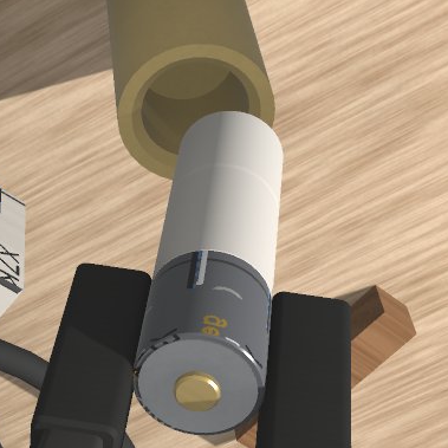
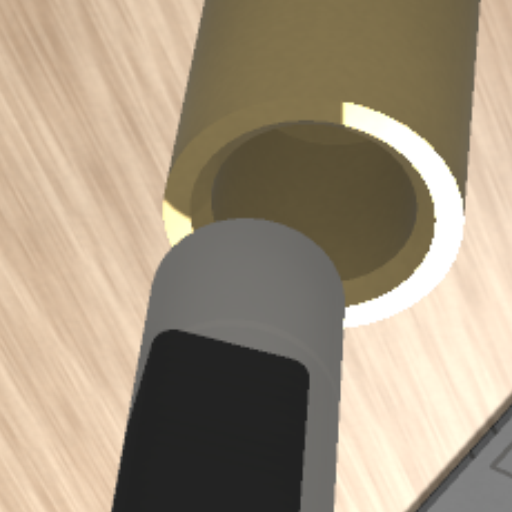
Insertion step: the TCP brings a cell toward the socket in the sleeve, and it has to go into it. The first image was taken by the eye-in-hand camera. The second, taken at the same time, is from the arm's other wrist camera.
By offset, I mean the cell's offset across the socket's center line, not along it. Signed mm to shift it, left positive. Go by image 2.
-3.7 mm
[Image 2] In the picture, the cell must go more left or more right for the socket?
More right
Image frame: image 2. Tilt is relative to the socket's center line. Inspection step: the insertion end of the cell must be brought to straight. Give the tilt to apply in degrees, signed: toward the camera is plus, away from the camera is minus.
11°
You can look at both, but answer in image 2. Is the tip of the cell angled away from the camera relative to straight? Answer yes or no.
yes
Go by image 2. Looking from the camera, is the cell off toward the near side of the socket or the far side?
Far side
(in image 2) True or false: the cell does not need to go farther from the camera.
True
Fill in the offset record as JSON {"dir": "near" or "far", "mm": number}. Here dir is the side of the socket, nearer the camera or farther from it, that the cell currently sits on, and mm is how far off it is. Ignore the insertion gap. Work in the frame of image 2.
{"dir": "far", "mm": 4.2}
